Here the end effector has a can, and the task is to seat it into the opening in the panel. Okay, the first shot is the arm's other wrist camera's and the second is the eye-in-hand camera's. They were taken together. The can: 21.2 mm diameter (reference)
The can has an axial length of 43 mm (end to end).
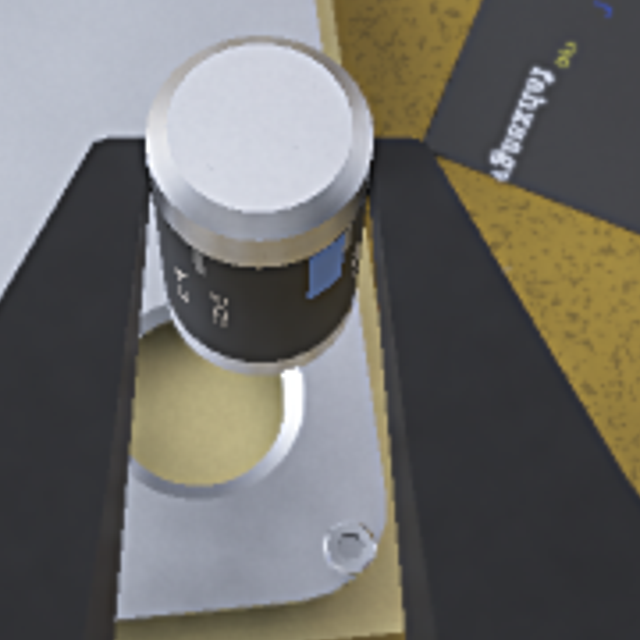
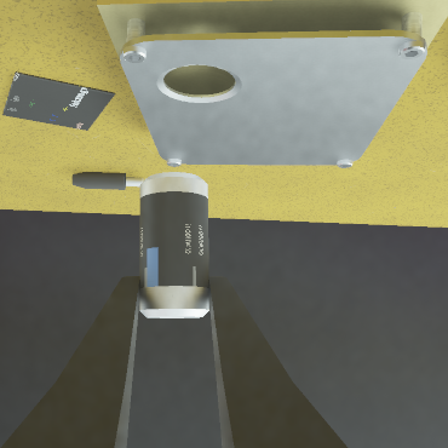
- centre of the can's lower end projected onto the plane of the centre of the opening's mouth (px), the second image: [177, 88]
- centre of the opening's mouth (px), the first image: [198, 396]
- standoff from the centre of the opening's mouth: 30 mm

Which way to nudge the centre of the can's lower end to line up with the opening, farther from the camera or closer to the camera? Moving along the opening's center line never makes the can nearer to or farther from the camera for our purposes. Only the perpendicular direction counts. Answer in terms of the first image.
closer

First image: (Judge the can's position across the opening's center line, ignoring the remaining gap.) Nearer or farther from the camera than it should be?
farther
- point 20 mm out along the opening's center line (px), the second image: [196, 147]
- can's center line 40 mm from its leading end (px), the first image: [259, 139]
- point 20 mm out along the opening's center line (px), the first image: [200, 345]
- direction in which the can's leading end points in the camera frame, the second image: [0.00, -0.99, 0.11]
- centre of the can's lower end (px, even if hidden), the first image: [261, 291]
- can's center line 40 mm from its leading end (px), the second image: [174, 308]
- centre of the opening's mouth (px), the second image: [199, 85]
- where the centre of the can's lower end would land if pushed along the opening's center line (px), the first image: [250, 374]
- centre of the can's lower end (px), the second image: [173, 180]

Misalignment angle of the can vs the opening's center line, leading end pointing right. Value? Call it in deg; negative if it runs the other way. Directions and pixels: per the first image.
3

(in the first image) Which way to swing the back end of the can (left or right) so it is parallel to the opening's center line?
right
